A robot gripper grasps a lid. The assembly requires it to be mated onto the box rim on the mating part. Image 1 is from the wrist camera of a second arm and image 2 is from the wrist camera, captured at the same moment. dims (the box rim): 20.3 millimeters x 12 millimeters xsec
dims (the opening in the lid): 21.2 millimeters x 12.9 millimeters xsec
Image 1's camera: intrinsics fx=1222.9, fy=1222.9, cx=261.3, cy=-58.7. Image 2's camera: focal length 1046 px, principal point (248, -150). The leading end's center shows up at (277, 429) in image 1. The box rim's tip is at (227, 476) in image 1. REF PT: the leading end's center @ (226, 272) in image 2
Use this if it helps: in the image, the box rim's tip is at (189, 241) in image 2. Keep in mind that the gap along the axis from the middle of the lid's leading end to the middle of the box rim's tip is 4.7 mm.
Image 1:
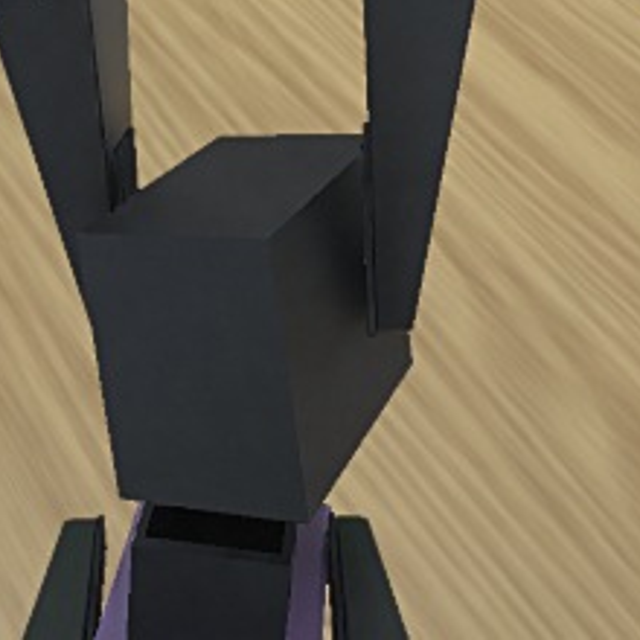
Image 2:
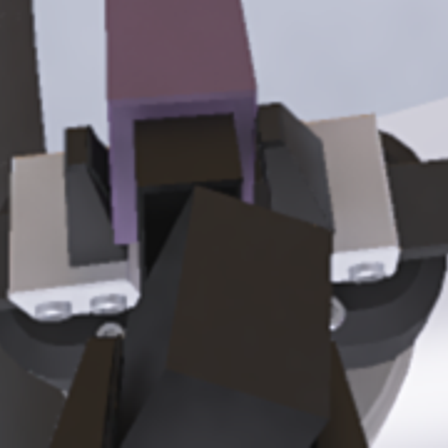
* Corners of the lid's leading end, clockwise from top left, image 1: (252, 354), (413, 366), (310, 527), (119, 501)
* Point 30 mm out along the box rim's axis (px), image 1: (252, 128)
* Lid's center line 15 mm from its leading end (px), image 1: (251, 253)
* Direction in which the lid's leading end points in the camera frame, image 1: [0.14, 0.98, 0.11]
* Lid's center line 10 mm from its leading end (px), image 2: (216, 353)
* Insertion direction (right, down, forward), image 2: [-0.13, -0.54, 0.83]
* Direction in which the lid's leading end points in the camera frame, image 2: [0.09, -0.50, 0.86]
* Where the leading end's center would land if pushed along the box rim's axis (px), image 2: (222, 237)
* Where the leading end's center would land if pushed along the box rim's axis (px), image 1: (273, 480)

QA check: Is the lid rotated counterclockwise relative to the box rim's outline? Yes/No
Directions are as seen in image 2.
No

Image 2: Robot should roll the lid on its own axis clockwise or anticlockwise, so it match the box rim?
anticlockwise

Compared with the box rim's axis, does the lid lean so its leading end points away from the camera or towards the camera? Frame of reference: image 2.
Away

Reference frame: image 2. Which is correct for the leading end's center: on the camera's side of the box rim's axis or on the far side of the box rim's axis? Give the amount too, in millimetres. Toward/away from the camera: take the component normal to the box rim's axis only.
0.2 mm to the far side

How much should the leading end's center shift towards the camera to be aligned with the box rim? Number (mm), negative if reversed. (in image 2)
0.2

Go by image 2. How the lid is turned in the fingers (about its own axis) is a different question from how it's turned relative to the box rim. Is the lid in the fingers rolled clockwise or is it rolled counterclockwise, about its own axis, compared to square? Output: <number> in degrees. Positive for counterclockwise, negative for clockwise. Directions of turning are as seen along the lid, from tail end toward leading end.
-18.8

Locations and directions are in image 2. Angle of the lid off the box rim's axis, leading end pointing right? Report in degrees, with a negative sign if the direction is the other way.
12.0

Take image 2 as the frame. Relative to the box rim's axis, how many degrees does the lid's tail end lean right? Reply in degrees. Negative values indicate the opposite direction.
-12.0
